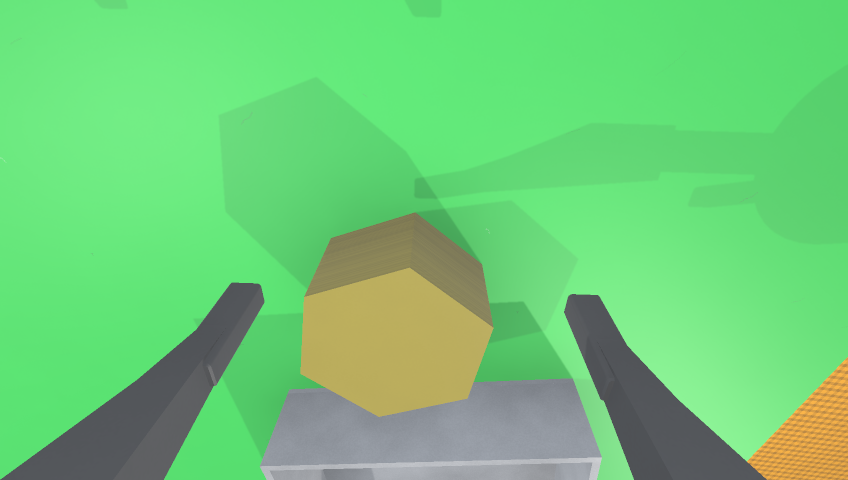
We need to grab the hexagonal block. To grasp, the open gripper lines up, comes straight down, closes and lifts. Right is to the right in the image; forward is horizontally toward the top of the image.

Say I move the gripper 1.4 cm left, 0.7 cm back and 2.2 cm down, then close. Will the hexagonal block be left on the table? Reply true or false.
true

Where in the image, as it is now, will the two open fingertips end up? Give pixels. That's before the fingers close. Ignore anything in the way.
(253, 270) and (508, 279)

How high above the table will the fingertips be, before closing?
4.1 cm
